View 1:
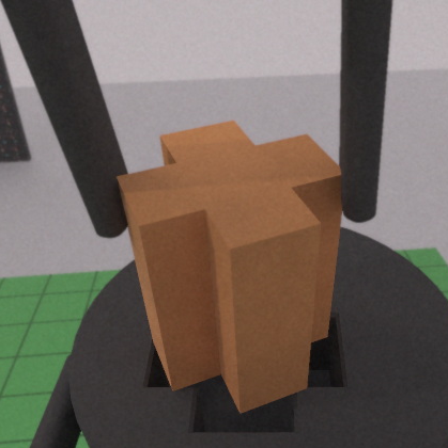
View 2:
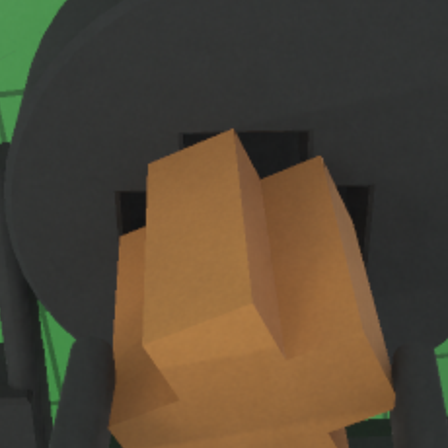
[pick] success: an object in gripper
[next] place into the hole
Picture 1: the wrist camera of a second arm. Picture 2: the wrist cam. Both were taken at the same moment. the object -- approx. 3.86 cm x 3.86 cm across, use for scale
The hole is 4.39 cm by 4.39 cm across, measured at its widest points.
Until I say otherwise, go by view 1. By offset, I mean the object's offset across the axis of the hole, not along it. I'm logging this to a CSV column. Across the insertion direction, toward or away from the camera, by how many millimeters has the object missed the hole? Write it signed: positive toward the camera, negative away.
-2.7
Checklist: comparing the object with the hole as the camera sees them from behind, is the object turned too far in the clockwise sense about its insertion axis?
No
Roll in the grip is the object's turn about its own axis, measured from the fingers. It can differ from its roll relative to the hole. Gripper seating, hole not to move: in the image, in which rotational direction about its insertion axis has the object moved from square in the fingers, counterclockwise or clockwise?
Counterclockwise
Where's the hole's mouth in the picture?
(246, 347)
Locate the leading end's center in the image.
(240, 338)
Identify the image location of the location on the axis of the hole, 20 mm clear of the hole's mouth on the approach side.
(243, 287)
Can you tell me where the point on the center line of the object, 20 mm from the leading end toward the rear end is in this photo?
(237, 277)
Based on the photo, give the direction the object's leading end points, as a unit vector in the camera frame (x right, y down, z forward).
[0.00, 0.71, 0.70]
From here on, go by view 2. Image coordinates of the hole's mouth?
(245, 240)
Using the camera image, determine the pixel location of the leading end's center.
(237, 229)
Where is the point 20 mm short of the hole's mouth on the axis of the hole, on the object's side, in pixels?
(252, 312)
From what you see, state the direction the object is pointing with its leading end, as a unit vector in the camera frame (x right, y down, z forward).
[-0.09, -0.56, 0.82]
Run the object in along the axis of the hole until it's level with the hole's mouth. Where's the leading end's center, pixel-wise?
(237, 229)
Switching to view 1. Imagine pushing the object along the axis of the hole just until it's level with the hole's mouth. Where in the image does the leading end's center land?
(240, 339)
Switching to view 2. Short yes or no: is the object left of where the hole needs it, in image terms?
Yes
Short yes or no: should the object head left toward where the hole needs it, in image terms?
No
